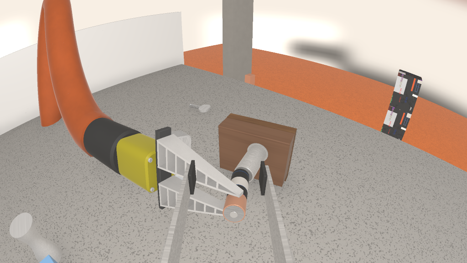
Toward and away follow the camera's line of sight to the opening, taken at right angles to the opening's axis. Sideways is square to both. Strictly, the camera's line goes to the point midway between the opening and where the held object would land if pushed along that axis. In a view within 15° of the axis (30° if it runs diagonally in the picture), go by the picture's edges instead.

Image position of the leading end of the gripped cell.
(240, 176)
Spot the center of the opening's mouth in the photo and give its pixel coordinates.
(243, 174)
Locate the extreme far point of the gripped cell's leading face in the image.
(237, 183)
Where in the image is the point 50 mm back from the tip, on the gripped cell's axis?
(235, 203)
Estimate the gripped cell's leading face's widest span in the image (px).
17 px
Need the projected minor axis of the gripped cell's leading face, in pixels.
15 px
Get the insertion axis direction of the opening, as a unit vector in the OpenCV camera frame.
[0.43, -0.48, 0.76]
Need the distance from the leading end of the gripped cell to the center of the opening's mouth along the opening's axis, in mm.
4.0 mm
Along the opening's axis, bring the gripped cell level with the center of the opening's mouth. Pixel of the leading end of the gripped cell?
(242, 174)
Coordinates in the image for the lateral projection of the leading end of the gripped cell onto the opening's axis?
(242, 176)
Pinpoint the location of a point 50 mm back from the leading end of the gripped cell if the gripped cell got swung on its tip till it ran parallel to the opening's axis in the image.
(218, 210)
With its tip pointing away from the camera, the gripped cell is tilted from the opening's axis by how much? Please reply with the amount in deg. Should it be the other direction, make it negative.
22
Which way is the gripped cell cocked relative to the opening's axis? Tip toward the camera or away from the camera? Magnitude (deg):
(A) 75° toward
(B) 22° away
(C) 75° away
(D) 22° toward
B
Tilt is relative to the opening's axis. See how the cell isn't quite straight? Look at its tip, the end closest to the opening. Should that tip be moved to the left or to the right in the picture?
Right
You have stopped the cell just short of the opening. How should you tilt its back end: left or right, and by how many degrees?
Left, 11°
